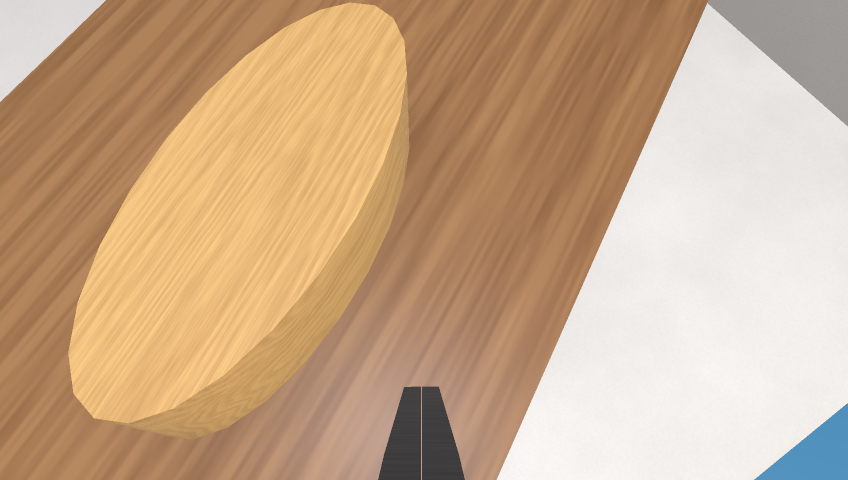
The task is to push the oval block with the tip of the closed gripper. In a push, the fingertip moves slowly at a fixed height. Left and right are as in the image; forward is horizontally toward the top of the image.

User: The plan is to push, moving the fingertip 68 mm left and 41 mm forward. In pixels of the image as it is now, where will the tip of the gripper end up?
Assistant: (209, 271)

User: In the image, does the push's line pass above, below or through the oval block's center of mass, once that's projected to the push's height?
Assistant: Below it

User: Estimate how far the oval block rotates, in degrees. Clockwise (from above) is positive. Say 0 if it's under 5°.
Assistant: 28
